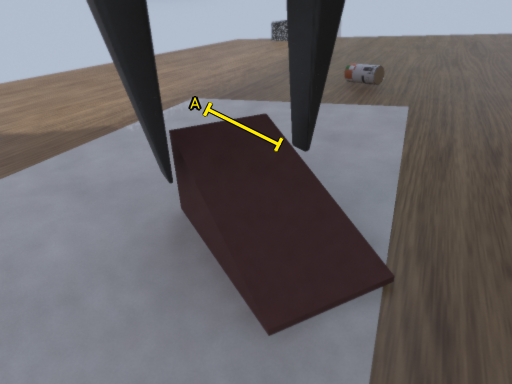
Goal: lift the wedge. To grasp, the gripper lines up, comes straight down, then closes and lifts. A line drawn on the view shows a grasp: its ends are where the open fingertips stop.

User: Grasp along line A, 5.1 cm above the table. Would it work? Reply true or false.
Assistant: false
